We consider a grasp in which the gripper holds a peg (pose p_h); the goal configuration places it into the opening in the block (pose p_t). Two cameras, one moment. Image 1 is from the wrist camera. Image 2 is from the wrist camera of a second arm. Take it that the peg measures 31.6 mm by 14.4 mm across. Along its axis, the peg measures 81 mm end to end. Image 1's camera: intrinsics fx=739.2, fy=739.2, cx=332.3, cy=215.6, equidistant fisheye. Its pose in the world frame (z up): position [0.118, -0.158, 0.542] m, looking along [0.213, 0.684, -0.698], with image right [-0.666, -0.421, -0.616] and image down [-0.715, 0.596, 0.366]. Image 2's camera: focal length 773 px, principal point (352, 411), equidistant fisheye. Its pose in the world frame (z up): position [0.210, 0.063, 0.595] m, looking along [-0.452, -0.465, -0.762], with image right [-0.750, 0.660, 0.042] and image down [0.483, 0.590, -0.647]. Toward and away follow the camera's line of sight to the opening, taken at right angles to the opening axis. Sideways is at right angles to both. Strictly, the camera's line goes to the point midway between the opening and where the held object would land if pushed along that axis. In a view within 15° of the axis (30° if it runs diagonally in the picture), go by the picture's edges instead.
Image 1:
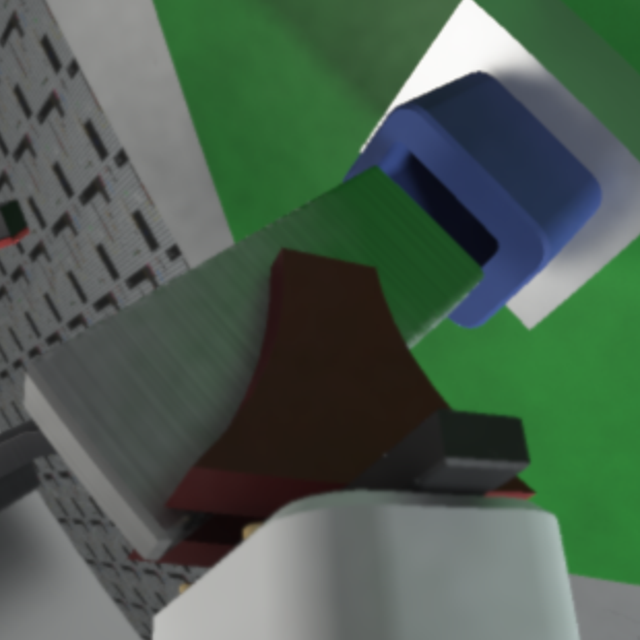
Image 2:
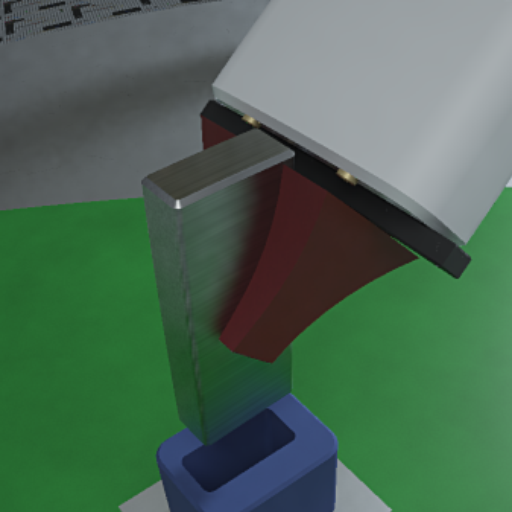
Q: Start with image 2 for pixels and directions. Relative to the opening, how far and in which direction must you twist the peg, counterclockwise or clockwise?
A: Twist it 2° clockwise.
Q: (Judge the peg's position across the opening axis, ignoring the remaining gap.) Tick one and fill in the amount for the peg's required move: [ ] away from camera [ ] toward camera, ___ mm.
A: Toward camera, 4.9 mm
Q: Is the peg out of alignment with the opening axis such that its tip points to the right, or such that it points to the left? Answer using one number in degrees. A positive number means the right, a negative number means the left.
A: -1
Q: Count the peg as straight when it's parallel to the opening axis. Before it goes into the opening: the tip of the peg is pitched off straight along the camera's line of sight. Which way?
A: Away from the lens
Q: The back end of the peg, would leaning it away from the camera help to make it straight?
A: Yes
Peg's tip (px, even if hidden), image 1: (416, 236)
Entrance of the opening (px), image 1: (431, 212)
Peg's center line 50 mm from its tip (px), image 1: (240, 362)
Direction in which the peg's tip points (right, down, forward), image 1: [0.63, -0.38, 0.67]
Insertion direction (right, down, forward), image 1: [0.62, -0.37, 0.70]
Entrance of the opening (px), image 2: (238, 448)
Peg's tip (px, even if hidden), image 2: (236, 405)
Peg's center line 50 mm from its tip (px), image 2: (225, 272)
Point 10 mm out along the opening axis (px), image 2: (236, 426)
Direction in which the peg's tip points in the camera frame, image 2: [-0.06, 0.62, 0.78]
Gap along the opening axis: 13.6 mm
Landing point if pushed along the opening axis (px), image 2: (239, 435)
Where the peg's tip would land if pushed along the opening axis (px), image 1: (450, 211)
